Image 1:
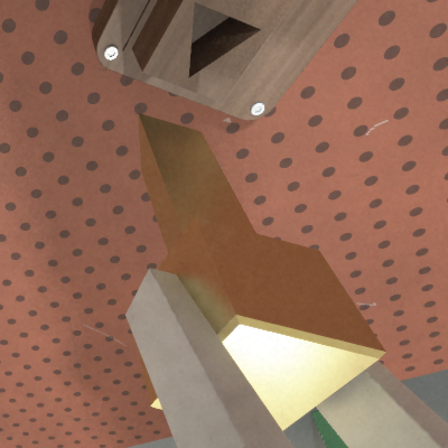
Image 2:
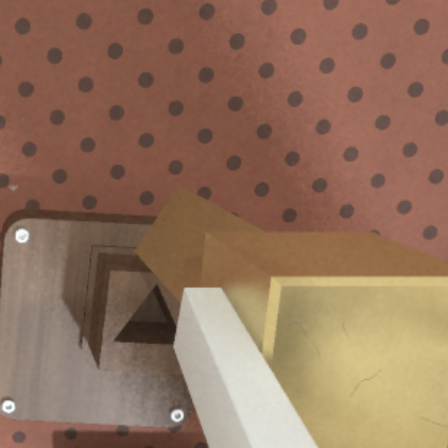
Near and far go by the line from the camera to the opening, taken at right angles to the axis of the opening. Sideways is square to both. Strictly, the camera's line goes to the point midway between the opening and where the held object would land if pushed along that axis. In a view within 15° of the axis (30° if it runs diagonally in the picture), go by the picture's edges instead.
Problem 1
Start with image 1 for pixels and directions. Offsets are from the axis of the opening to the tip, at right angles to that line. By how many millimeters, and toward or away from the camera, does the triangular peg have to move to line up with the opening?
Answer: 15 mm toward the camera.
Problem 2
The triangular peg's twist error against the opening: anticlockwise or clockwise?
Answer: The twist error is anticlockwise.
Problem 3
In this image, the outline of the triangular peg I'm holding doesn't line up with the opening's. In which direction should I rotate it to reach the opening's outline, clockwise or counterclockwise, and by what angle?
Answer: Clockwise, 3.4°.
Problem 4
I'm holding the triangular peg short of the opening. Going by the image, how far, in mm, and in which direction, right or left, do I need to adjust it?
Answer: 25 mm, right
